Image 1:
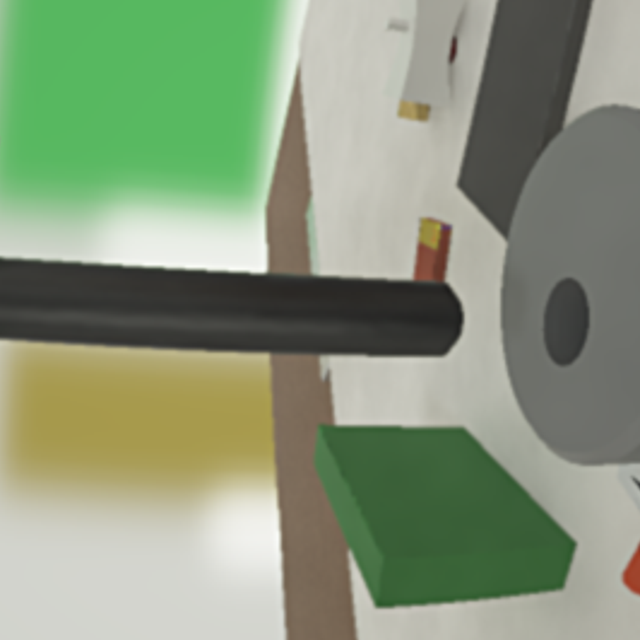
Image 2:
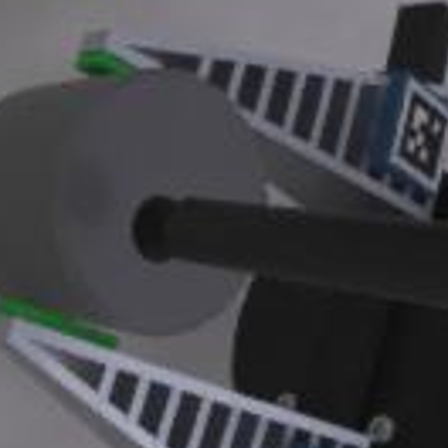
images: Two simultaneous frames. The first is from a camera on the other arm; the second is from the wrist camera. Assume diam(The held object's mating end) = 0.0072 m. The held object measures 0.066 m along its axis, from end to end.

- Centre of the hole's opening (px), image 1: (565, 322)
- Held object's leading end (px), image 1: (453, 319)
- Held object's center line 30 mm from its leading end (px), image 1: (125, 306)
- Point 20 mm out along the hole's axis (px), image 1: (361, 305)
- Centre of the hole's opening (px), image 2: (159, 229)
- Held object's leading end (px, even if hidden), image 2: (182, 228)
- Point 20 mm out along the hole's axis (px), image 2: (272, 236)
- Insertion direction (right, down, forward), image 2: [-0.52, -0.02, 0.86]
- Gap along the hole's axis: 9.8 mm
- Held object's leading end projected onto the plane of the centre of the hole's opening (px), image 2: (132, 225)
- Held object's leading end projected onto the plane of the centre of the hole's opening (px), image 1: (543, 326)
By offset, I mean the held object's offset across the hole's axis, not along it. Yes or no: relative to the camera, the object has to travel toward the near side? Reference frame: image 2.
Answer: No
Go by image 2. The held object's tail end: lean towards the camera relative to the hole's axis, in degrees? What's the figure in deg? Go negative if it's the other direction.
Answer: -1
